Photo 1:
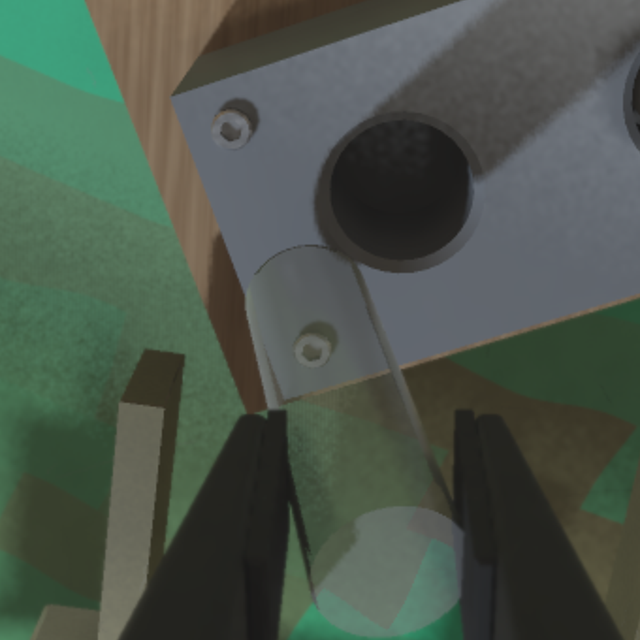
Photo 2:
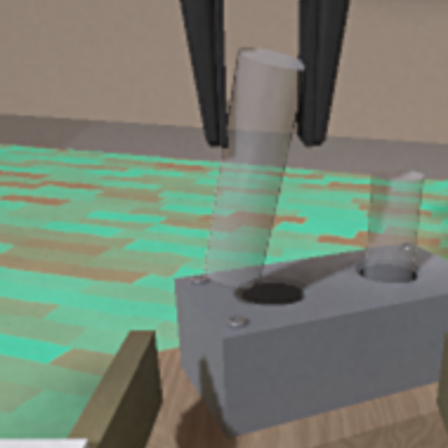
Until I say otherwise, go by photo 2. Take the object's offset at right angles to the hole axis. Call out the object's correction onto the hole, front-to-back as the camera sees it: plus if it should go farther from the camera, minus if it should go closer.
+10.3 mm

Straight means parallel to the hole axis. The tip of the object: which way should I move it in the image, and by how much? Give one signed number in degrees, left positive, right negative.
-11.2°

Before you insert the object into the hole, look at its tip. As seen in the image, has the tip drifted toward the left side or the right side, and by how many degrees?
The left side, 11.2 degrees

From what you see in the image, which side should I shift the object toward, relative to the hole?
The right

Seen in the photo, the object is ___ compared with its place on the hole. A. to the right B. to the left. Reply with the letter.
B

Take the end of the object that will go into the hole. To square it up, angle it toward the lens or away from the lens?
Toward the lens

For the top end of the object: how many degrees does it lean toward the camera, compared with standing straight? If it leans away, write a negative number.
+8.3°

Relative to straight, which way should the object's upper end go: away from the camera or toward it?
Its upper end should go away from the camera.
